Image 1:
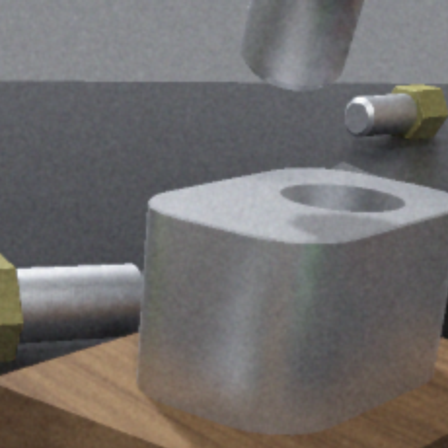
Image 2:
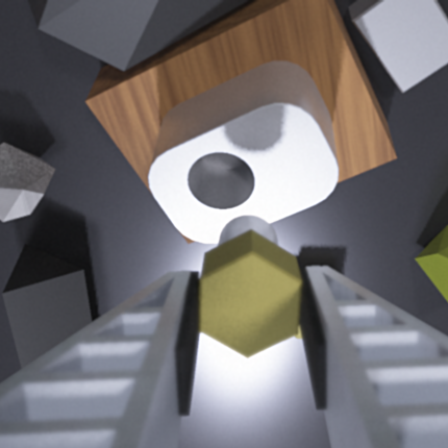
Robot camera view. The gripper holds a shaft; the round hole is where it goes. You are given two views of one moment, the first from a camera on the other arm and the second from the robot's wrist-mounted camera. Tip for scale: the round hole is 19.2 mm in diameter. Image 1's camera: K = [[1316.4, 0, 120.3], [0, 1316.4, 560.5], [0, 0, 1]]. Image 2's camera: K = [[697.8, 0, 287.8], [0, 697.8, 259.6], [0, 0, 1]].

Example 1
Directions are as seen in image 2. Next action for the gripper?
Swing the shaft's tail end 21 degrees away from the viewer, pivoting on its tip. Move the shaft 8.3 mm to the left and 6.8 mm toward the viewer. Then push it straight in.
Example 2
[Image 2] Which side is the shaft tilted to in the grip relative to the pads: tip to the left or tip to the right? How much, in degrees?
0 degrees
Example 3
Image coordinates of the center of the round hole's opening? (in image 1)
[342, 197]
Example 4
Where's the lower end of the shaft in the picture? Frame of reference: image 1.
[288, 69]
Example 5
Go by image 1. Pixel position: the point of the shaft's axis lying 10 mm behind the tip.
[305, 4]
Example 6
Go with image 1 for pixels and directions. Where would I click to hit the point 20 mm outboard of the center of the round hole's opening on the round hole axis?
[361, 59]
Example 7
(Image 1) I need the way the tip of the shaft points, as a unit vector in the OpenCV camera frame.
[-0.16, 0.66, 0.74]
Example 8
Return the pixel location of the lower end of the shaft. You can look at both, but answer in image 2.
[247, 241]
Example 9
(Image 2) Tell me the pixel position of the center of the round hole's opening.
[221, 181]
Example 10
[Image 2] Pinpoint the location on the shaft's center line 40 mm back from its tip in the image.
[249, 293]
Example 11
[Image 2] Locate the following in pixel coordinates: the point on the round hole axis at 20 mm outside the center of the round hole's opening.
[217, 223]
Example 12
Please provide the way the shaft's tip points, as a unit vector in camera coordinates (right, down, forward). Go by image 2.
[-0.06, -0.30, 0.95]
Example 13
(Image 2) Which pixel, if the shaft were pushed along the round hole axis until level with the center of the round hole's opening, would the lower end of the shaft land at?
[249, 204]
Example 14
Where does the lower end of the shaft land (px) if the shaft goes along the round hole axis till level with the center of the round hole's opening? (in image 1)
[274, 188]
